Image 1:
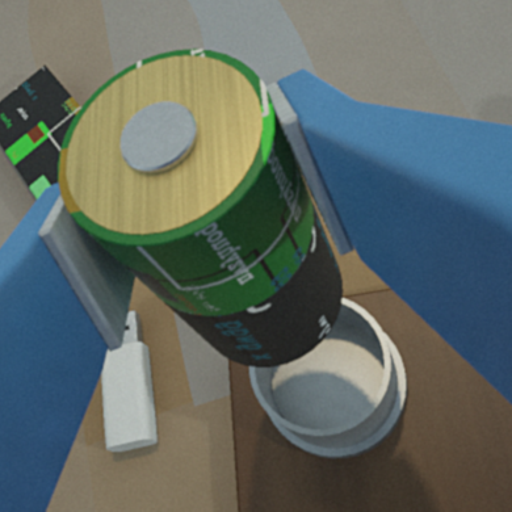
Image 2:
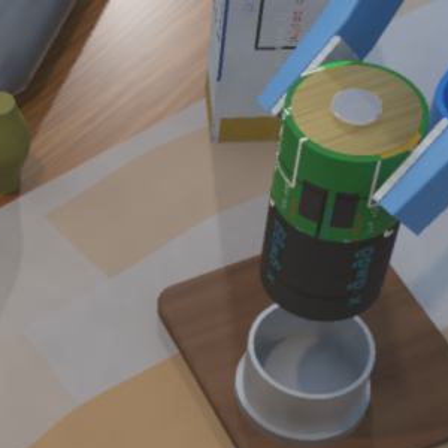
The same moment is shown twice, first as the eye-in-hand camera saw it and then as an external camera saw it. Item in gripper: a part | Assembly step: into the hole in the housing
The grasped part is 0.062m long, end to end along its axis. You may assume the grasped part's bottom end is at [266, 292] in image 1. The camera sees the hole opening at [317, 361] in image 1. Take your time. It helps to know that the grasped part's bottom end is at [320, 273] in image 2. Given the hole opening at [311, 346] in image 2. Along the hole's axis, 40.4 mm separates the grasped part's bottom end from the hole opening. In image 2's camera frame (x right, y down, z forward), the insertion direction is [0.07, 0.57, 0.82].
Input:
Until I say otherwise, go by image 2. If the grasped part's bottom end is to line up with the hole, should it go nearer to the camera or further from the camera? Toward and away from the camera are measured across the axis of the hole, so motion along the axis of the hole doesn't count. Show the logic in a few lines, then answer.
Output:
Image 2: tip at [320, 273], hole at [311, 346]
Image 1: tip at [266, 292], hole at [317, 361]
Let g be the gap along the axis, d the offset away from image 2's camera, and s the offset to the right in image 2
s ≈ -2.0 mm
In image 2 it looks 19.7 mm out along the axis: 0.59 g + 0.81 d = 19.7
In image 1 it looks 17.8 mm out along the axis: 0.31 g - 0.88 d - 0.36 s = 17.8
Solving: g = 40.5 mm, d = -5.2 mm
So: Further
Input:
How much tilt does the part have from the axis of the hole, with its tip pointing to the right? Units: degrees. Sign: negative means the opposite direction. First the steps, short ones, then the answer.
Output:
Tip at [320, 273]
50 mm back along its center line: [349, 142]
If it were straight, that would be at [350, 144]
The difference has a component of 1.9 px to the left
At about 4.3 px/mm, that's 1.9 / 4.3 = 0.4 mm
Its back end leans asin(0.4 / 50) = 0° that way
So: 0
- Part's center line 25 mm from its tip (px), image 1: [233, 244]
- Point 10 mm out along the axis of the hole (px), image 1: [309, 350]
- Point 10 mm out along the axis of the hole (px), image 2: [316, 326]
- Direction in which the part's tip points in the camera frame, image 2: [0.07, 0.57, 0.82]
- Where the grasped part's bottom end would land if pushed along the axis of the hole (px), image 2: [301, 358]
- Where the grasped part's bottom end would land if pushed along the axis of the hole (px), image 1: [305, 345]
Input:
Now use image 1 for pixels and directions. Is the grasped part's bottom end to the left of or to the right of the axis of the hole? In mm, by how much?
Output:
Left, 2.8 mm
